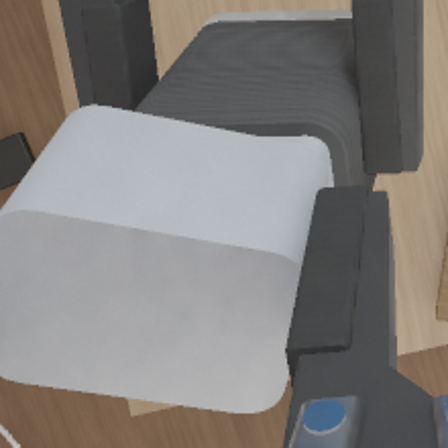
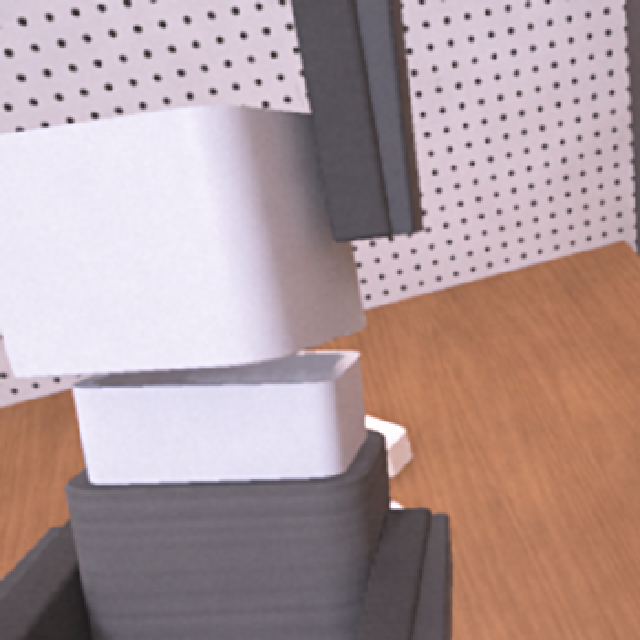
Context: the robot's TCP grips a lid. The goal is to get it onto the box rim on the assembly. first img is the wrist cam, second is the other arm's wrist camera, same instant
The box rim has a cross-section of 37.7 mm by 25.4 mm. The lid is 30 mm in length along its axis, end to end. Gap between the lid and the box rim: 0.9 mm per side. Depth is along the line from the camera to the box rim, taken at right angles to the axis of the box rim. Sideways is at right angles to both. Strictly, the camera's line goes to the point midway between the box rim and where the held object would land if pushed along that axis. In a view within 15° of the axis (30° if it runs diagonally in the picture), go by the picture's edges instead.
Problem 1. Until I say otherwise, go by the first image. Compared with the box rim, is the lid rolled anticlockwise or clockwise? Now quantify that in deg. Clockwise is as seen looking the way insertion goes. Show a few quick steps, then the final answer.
Across its leading end, its midline runs from [57, 176] to [318, 224]
Matched to the box rim, that would run from [60, 210] to [319, 191]
So it's rolled about 18° clockwise
=> clockwise, 18°
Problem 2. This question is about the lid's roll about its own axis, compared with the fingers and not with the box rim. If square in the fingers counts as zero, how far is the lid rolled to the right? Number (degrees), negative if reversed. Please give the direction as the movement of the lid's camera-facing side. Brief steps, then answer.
Across its leading end, its midline runs from [57, 176] to [318, 224]
Square in the fingers, that would run from [60, 210] to [319, 191]
So it's rolled about 18° to the right
=> 18
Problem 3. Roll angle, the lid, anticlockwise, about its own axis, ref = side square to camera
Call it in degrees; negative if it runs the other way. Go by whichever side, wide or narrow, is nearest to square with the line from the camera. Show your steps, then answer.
Across its leading end, its midline runs from [57, 176] to [318, 224]
Square to the camera, that would run from [61, 158] to [312, 241]
So it's rolled about 10° anticlockwise
=> 10
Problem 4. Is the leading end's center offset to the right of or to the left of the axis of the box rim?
left
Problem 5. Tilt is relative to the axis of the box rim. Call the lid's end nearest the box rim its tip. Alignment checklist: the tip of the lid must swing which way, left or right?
right
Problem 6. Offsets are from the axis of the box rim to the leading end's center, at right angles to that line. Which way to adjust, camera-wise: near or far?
Far.
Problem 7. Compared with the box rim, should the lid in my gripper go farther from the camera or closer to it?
It should go farther from the camera.
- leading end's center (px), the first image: [191, 201]
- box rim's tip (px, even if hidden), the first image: [212, 240]
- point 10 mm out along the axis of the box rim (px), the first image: [194, 275]
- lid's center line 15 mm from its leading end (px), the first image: [169, 255]
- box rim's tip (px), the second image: [227, 367]
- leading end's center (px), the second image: [200, 350]
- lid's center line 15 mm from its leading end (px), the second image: [175, 243]
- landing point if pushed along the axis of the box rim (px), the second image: [204, 383]
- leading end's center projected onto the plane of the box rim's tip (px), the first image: [200, 185]
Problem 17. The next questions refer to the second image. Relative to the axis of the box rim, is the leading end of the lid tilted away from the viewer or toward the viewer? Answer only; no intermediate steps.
toward
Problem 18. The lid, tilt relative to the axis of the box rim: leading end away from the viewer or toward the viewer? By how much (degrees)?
toward, 3°
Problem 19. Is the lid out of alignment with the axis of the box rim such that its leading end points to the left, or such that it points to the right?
right
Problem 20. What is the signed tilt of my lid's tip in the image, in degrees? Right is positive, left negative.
5°
